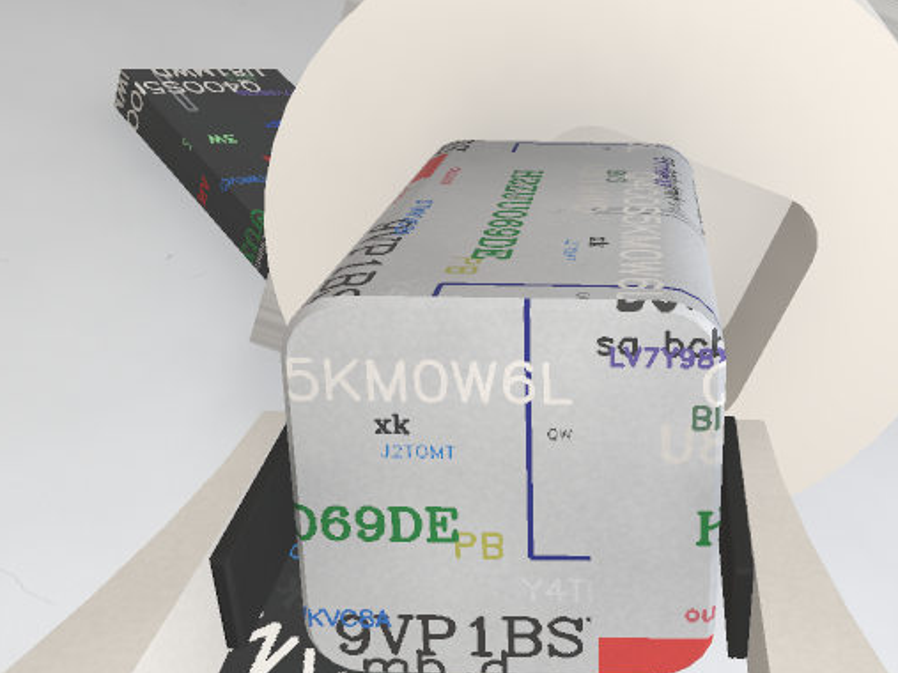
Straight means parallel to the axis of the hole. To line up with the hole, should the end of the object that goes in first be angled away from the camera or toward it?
toward
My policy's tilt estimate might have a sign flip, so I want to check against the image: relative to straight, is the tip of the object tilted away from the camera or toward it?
The tip is tilted away from the camera.
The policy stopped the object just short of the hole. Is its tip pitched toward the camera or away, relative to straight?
Its tip is pitched away from the camera.
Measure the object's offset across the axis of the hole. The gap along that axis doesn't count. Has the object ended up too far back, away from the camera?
No
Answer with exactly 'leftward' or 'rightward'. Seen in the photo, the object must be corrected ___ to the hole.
rightward
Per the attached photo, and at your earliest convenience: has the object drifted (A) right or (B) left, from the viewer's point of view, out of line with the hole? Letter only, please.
B
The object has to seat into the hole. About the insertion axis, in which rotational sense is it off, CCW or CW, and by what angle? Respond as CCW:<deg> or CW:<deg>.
CCW:21
